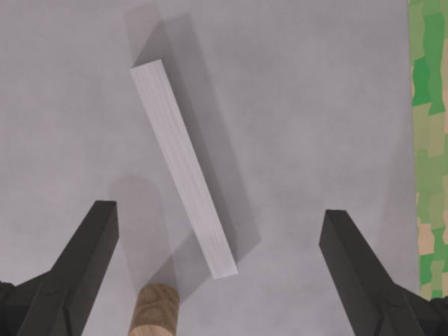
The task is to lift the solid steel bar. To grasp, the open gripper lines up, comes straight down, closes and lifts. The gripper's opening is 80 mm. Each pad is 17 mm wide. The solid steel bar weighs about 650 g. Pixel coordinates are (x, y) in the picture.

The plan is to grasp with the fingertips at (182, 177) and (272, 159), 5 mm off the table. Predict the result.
A finger hits the solid steel bar on the way in.
